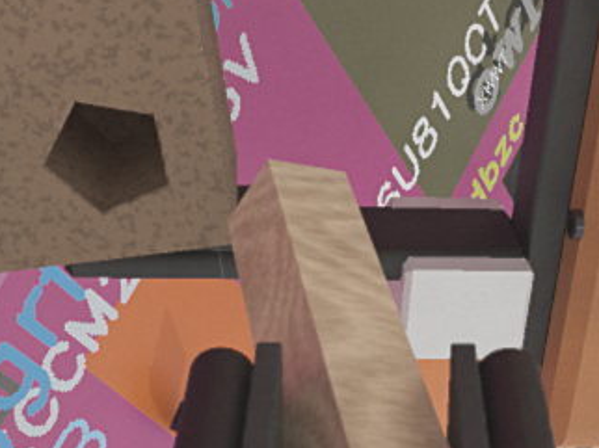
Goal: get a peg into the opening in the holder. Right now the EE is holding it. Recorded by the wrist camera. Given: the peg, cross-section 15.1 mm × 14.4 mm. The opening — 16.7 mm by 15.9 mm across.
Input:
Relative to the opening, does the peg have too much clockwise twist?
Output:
Yes.
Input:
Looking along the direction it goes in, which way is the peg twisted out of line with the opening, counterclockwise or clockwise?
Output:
It's twisted 3.0° clockwise out of line.
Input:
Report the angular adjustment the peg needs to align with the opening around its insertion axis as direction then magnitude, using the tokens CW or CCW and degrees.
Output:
CCW 3.0
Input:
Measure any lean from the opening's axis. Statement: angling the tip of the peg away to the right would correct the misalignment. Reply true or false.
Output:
true
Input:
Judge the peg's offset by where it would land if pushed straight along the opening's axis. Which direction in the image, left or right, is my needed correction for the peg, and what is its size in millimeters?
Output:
Left, 23 mm
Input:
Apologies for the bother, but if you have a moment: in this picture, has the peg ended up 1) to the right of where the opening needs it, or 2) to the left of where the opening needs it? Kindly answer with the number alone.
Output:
1
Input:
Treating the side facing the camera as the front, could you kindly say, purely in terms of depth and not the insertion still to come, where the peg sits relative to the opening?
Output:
In front of it
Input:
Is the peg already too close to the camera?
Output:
Yes
